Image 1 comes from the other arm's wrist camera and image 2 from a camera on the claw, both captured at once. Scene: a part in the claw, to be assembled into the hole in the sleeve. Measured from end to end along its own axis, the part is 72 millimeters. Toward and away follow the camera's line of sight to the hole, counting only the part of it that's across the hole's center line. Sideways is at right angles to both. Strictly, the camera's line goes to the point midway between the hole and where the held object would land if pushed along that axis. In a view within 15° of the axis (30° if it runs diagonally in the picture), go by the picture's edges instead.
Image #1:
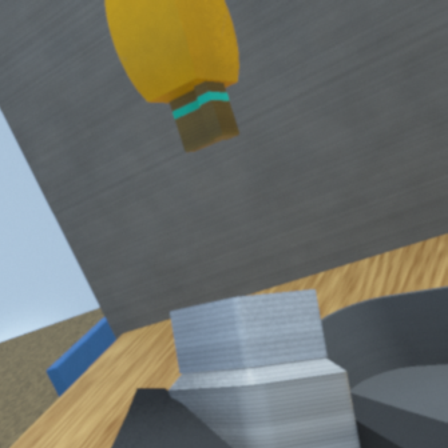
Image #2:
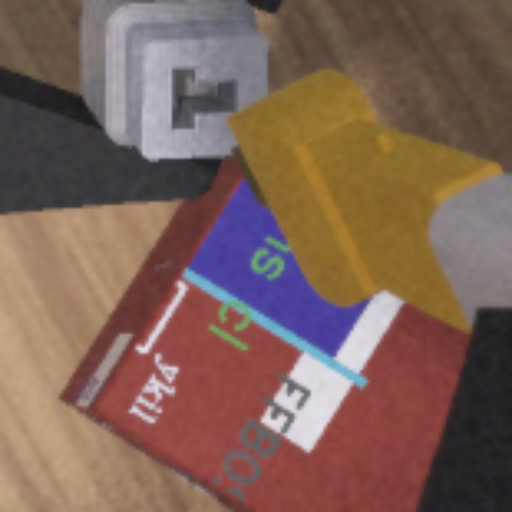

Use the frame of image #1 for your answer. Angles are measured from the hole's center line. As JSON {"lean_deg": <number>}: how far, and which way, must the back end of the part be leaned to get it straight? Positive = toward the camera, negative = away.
{"lean_deg": -7}
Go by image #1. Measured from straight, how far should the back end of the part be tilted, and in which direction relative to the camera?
7°, away from the camera
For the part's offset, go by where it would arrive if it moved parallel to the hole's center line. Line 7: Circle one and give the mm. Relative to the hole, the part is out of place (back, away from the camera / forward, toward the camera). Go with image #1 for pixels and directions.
Back, away from the camera, 0.6 mm
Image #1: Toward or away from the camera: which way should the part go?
Toward the camera
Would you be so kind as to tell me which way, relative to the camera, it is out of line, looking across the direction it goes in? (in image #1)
Away from the camera
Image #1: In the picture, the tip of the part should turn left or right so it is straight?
left
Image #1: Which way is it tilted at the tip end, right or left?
right
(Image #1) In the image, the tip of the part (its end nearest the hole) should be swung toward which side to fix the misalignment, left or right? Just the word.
left
